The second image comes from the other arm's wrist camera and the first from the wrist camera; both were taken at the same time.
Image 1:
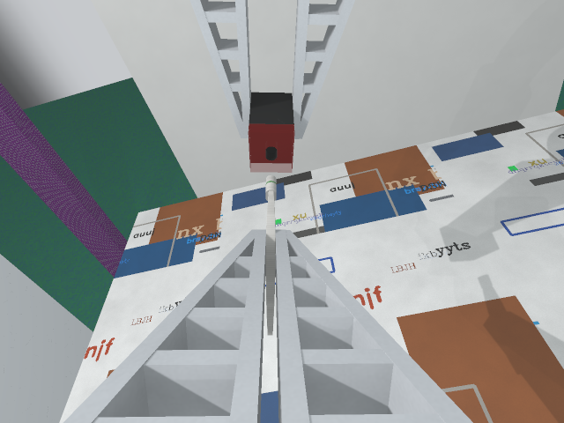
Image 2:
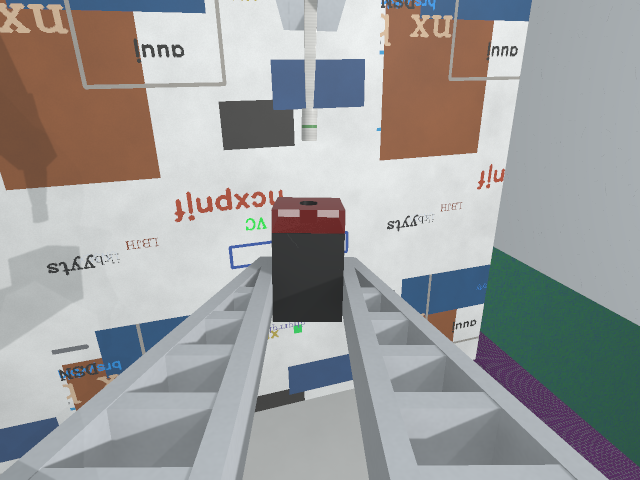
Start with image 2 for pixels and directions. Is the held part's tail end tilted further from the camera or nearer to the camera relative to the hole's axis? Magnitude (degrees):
0.0°
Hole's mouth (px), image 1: (271, 153)
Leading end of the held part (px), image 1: (271, 181)
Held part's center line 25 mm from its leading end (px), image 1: (270, 232)
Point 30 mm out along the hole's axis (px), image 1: (271, 206)
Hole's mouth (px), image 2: (308, 203)
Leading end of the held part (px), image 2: (309, 140)
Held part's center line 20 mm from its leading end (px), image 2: (310, 58)
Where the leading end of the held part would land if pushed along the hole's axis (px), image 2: (308, 203)
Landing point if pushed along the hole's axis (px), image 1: (271, 153)
